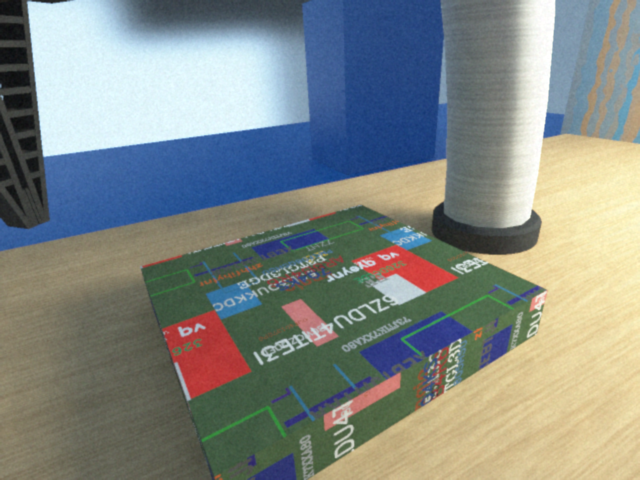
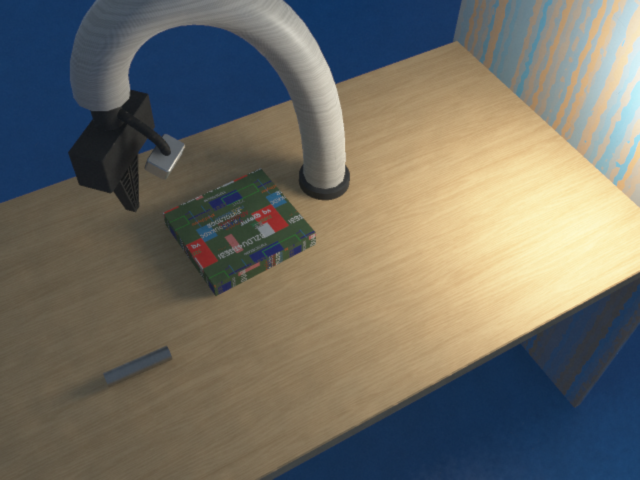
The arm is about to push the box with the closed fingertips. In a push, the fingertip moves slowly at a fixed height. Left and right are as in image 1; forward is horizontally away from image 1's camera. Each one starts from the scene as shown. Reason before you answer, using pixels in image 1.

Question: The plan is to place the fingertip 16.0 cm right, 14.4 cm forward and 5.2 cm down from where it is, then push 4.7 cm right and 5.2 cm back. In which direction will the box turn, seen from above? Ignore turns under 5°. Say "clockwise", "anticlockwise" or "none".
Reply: Center of mass: [323, 297]
Path: [319, 205] to [376, 224]
Looking along the push, its line passes 9.2 cm left of the center of mass.
Pushing on the left turns it clockwise.
Answer: clockwise

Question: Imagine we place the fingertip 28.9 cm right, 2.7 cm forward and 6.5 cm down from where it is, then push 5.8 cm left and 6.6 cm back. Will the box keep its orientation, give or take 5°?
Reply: Center of mass: [323, 297]
Path: [508, 273] to [454, 343]
Looking along the push, its line passes 8.1 cm left of the center of mass.
Pushing on the left turns it clockwise.
Answer: No.

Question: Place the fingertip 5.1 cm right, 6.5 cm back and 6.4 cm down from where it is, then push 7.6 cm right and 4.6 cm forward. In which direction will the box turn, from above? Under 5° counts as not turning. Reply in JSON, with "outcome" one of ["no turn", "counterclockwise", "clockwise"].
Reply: Center of mass: [323, 297]
Path: [92, 394] to [264, 325]
Looking along the push, its line passes 0.2 cm right of the center of mass.
That leaves almost no lever to turn it.
Answer: {"outcome": "no turn"}

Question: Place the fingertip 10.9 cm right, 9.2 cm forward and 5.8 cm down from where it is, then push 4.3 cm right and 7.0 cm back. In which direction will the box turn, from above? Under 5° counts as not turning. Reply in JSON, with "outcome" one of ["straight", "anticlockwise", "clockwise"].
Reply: Center of mass: [323, 297]
Path: [259, 236] to [307, 278]
The line of the push goes through the center of mass.
That leaves almost no lever to turn it.
Answer: {"outcome": "straight"}

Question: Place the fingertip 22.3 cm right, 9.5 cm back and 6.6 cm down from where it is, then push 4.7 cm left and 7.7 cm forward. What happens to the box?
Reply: Center of mass: [323, 297]
Path: [478, 442] to [348, 323]
Looking along the push, its line passes 0.1 cm right of the center of mass.
That leaves almost no lever to turn it.
Answer: It slides along with almost no turn.
